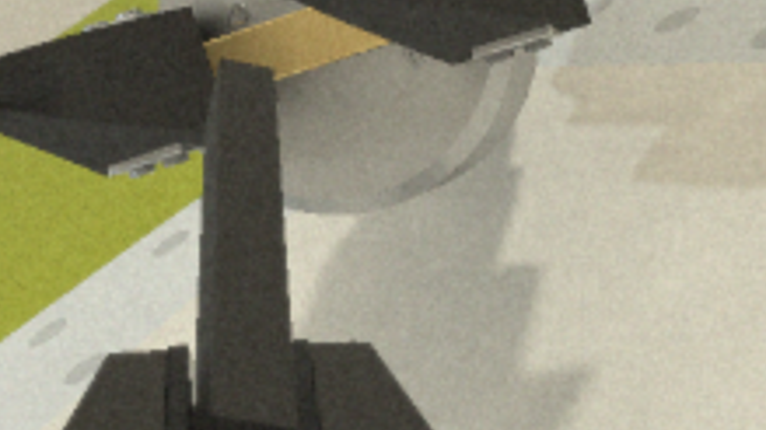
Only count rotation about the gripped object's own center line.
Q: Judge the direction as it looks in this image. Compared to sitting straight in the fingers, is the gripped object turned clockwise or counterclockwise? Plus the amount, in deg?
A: 14.2 deg clockwise
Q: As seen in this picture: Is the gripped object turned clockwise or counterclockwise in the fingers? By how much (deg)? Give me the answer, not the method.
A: 14.2 deg clockwise
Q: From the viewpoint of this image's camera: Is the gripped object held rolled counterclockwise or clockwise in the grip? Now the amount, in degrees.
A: 14.2 deg clockwise
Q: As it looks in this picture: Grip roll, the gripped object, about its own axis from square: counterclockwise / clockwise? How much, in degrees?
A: 14.2 deg clockwise
